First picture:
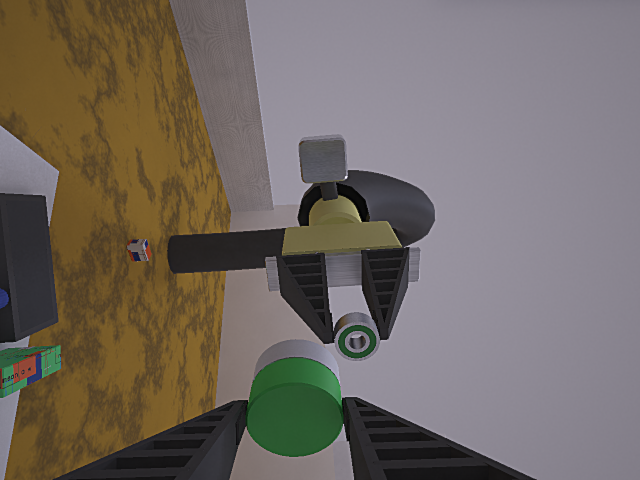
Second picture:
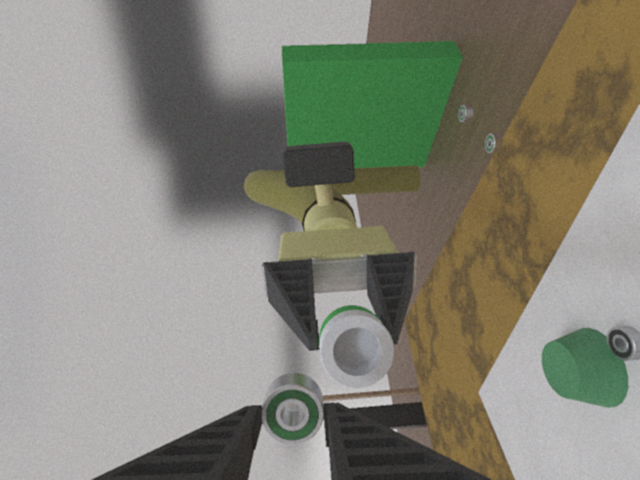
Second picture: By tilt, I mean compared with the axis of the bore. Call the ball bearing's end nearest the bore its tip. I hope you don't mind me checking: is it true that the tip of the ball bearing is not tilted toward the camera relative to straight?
No
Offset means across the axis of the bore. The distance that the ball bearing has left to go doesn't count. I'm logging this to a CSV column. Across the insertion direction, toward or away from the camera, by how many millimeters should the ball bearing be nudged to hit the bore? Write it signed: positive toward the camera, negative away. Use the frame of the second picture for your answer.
5.6
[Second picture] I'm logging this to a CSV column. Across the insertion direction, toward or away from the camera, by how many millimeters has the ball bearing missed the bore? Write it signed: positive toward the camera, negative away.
-5.6
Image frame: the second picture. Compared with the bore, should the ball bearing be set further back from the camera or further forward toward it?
Further forward
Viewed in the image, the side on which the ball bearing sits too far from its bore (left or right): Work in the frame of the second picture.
Left
